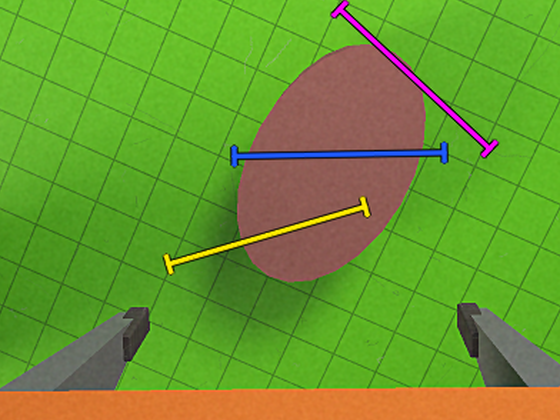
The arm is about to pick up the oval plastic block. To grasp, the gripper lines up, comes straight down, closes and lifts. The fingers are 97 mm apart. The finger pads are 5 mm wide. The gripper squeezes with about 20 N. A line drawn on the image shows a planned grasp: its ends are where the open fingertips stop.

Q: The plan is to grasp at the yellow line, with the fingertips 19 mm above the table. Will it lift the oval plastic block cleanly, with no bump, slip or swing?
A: No
